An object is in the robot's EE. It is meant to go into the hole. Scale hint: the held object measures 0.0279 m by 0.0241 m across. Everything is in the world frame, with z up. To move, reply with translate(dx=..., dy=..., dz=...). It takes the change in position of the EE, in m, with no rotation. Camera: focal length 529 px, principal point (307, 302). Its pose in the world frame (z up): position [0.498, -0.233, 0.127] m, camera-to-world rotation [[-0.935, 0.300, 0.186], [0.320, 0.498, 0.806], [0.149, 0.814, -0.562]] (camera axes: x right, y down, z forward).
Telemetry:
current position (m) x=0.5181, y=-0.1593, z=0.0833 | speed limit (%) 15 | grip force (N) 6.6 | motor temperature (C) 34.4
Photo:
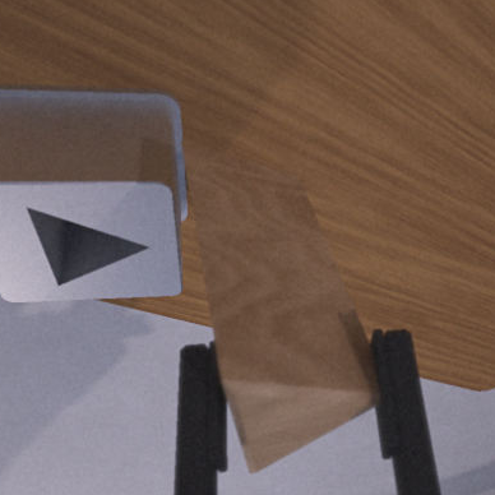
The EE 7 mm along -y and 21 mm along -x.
translate(dx=-0.0210, dy=-0.0070, dz=0.0000)

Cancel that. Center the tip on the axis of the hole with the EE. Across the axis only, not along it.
translate(dx=0.0425, dy=0.0033, dz=0.0000)
